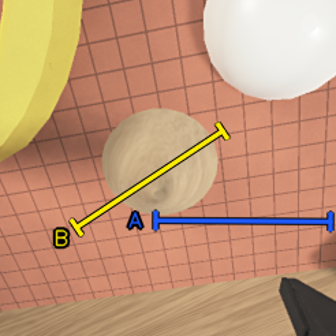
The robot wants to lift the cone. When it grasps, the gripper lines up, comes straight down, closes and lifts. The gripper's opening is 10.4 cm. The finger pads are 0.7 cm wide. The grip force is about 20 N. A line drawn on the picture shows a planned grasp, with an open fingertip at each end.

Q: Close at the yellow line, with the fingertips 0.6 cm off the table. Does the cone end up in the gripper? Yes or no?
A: No
